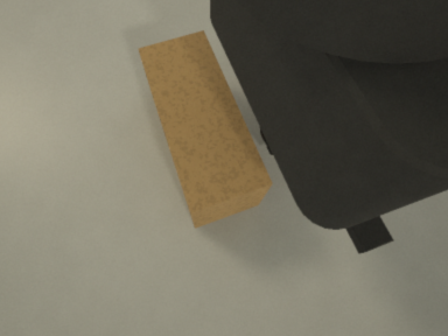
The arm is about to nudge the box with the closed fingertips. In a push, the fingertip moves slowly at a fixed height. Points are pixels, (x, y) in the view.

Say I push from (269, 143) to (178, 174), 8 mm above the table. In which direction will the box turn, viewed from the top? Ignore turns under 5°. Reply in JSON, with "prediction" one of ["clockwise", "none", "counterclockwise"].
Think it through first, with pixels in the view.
In the view, it goes mostly left.
The center of mass is at (199, 128). Projected to the push's height, it's at (199, 138).
The push's line passes below the center of mass.
Pushing left, below the center of mass, turns it clockwise.
Answer: {"prediction": "clockwise"}
